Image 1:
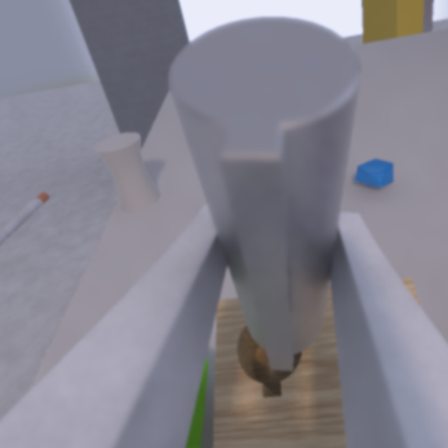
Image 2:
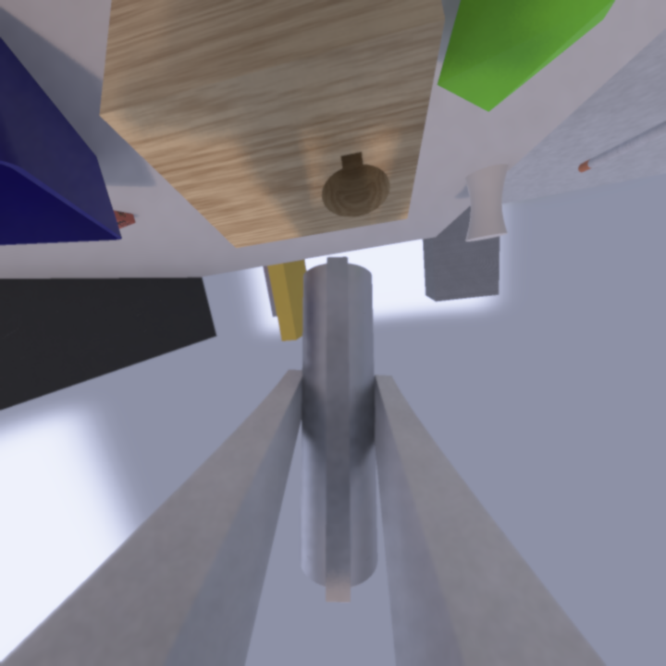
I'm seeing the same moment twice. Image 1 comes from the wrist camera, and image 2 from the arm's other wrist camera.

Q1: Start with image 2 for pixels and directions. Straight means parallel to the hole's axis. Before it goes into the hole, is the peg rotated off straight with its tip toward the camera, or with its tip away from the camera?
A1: It's rotated with its tip toward the camera.

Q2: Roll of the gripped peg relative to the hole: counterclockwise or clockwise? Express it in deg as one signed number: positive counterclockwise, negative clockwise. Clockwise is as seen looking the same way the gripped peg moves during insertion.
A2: -8

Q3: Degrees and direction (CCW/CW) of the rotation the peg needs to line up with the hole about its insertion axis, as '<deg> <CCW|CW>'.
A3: 8 CCW

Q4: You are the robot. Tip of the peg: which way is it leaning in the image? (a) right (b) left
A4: a

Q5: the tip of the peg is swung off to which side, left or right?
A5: right

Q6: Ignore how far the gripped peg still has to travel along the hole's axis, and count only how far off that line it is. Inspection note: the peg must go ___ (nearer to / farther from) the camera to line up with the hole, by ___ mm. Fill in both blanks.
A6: Nearer to, 3.6 mm

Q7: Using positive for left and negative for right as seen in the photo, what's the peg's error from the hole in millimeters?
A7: +10.0 mm

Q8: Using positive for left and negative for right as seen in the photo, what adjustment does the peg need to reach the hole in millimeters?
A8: -10.0 mm

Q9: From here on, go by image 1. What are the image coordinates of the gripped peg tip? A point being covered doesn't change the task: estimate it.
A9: (284, 313)

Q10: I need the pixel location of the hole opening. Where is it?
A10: (269, 346)

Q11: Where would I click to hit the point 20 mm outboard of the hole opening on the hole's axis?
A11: (261, 334)

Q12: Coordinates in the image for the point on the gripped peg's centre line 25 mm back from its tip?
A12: (282, 284)

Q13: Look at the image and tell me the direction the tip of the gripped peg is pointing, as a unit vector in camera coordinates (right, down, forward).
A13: [0.05, 0.65, 0.76]

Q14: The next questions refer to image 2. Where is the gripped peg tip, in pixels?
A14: (337, 276)

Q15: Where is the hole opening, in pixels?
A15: (355, 194)

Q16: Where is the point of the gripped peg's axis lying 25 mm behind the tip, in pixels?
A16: (338, 339)

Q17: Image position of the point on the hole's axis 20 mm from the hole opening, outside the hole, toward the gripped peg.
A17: (360, 239)

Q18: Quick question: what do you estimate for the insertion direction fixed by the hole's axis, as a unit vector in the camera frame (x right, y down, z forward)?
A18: [-0.08, -0.98, 0.17]

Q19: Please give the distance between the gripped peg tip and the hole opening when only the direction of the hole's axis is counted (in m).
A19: 0.0323

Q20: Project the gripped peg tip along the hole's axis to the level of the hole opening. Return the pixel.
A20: (331, 204)

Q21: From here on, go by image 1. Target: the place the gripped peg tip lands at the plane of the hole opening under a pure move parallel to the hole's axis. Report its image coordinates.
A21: (293, 335)

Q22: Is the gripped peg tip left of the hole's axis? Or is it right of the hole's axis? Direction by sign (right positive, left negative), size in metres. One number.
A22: 0.0100

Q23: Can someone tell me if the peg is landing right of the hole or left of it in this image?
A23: It's landing right of it.
